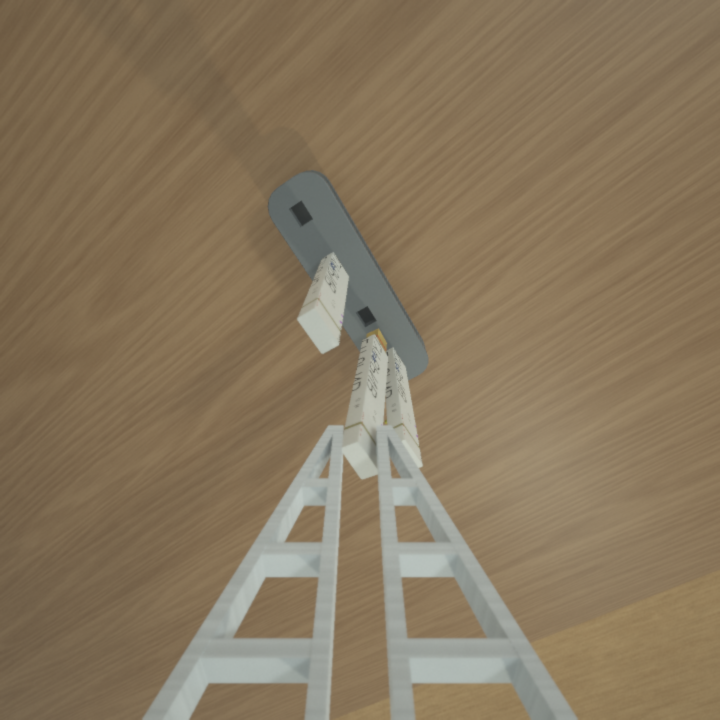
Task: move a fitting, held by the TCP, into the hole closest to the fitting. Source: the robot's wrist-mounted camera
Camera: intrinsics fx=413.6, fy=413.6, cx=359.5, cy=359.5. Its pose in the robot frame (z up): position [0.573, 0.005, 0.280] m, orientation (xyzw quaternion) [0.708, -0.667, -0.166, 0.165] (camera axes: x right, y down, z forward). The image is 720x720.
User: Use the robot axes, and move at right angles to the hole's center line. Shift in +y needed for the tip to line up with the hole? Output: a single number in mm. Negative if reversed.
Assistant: 5
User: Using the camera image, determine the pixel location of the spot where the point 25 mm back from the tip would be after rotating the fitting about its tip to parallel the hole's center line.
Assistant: (378, 363)
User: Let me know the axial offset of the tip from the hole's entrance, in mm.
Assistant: 5
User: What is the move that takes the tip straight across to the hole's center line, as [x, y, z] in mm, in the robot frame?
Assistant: [7.9, 5.4, 0.0]
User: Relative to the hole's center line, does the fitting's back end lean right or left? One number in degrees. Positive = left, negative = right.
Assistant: 4.6
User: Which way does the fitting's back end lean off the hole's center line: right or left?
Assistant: left
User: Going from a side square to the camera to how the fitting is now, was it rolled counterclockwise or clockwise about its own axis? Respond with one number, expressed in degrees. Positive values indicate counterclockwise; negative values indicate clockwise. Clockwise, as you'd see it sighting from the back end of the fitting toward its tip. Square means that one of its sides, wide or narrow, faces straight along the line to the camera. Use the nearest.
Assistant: 34.5
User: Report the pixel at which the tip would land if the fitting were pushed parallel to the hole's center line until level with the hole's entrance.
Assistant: (376, 333)
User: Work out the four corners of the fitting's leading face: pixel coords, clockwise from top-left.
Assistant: (367, 333), (378, 328), (386, 342), (375, 347)
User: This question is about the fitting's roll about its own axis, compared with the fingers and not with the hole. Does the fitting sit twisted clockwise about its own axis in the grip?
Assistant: no
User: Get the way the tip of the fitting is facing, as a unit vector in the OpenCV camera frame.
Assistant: [0.09, -0.48, 0.87]
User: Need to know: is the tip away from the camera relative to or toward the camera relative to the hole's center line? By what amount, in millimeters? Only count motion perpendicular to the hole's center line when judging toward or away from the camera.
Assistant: 8 mm away
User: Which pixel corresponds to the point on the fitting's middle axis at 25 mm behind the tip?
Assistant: (373, 364)
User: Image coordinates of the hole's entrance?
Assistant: (366, 316)
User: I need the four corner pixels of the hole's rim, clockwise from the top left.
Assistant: (355, 312), (367, 305), (376, 320), (365, 327)
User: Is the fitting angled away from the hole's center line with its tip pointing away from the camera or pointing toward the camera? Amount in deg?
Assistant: 1.6° toward
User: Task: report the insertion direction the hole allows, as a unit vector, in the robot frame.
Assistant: [0.00, 0.00, -1.00]
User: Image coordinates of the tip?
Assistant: (376, 337)
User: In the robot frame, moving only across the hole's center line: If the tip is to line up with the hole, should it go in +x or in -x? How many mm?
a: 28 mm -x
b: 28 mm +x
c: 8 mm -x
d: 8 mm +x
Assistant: d
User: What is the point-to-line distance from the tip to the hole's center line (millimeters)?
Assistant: 10
